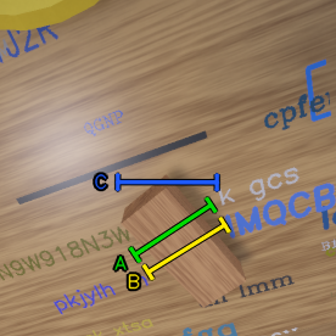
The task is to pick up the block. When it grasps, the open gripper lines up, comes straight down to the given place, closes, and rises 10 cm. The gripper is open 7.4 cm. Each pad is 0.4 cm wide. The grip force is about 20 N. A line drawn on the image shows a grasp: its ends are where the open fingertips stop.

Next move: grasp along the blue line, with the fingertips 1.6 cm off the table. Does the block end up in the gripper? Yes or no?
No
